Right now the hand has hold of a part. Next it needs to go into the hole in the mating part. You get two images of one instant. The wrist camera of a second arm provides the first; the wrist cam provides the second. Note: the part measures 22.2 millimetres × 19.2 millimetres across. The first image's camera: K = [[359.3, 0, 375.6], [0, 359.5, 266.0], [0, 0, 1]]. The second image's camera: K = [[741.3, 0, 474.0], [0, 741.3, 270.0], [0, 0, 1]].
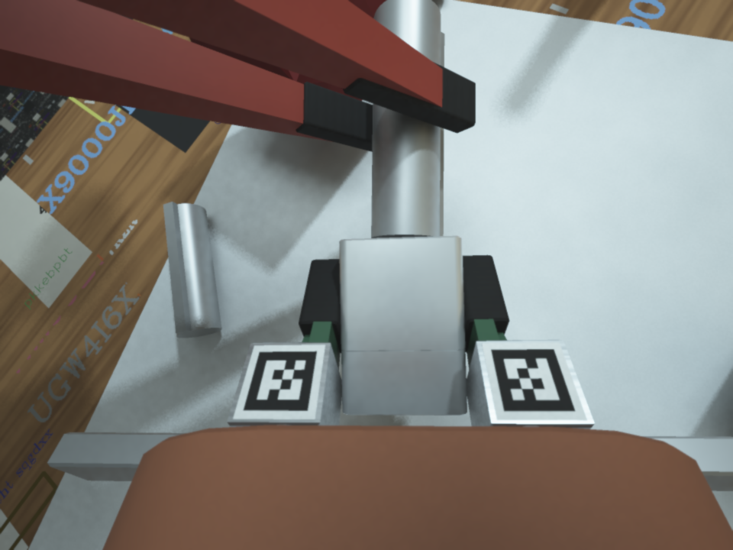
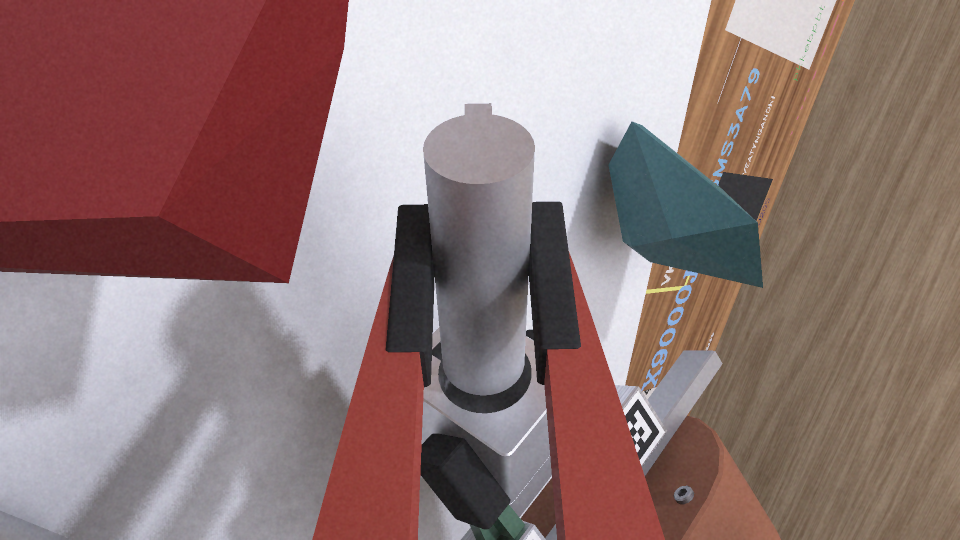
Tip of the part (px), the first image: (405, 238)
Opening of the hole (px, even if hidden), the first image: (399, 244)
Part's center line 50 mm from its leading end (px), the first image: (406, 63)
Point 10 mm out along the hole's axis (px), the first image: (399, 208)
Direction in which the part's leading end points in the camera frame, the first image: [-0.01, 1.00, -0.03]
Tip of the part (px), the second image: (483, 360)
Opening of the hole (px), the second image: (484, 372)
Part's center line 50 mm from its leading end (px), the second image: (480, 201)
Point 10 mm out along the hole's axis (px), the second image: (483, 347)
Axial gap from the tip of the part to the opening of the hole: 0.002 m
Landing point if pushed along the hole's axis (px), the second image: (483, 364)
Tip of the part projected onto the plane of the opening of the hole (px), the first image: (405, 244)

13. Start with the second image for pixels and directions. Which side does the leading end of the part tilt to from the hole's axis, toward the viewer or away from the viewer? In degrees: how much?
Toward, 1 deg

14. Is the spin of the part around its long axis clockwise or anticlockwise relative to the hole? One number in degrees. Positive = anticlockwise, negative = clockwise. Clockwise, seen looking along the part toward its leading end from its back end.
-51

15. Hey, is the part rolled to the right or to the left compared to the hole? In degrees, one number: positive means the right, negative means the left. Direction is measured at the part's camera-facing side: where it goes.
-51

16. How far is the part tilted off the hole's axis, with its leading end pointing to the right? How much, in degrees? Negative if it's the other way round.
-1

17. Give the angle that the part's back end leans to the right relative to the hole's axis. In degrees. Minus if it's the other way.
1

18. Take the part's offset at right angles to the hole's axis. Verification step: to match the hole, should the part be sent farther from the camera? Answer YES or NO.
NO
